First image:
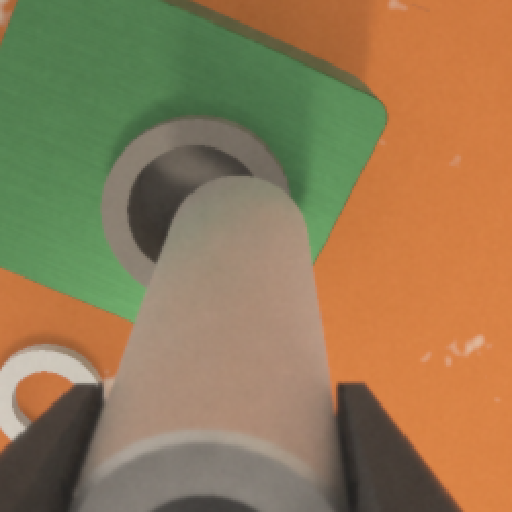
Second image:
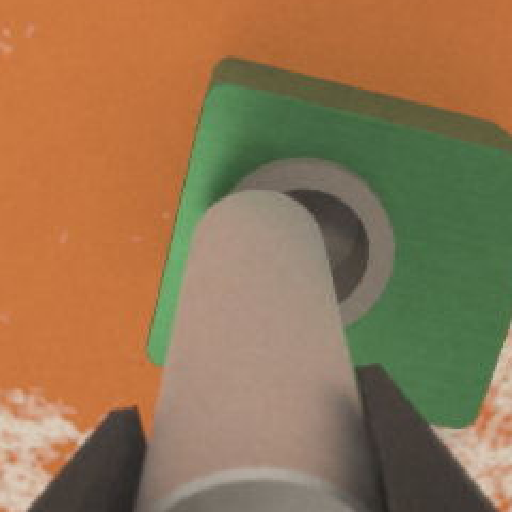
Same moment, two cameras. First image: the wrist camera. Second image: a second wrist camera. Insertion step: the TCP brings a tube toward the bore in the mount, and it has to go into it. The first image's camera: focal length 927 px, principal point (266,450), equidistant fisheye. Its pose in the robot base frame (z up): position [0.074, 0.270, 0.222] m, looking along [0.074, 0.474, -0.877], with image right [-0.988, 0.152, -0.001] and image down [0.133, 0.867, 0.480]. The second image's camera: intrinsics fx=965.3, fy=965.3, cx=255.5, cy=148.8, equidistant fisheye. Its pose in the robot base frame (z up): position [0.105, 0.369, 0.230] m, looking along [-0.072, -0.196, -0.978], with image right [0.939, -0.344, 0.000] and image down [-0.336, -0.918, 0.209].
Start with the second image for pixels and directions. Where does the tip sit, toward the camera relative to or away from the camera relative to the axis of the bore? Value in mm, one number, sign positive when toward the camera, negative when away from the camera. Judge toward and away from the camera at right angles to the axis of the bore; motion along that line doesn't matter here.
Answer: 3.0
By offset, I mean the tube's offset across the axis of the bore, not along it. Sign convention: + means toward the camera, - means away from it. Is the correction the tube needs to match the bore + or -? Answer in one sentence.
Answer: The correction is -.
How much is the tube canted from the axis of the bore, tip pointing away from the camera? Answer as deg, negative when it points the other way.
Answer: 0.0
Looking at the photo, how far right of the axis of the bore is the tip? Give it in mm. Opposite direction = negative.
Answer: -8.7
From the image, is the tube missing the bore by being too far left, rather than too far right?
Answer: Yes
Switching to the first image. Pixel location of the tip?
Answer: (238,243)
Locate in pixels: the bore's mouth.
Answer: (195,212)
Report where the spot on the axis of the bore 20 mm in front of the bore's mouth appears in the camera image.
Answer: (187,241)
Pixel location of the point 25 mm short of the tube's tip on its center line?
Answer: (234,286)
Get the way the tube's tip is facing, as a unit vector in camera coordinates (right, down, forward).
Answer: [0.00, -0.48, 0.88]
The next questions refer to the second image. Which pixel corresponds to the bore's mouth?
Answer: (303,253)
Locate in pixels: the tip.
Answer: (257,254)
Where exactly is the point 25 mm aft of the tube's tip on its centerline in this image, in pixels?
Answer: (257,302)
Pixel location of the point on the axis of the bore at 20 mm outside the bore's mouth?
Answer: (308,288)
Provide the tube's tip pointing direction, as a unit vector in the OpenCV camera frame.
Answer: [0.00, -0.21, 0.98]
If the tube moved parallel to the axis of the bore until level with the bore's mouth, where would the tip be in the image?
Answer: (257,242)
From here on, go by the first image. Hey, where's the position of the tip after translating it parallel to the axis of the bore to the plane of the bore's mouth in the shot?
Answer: (240,232)
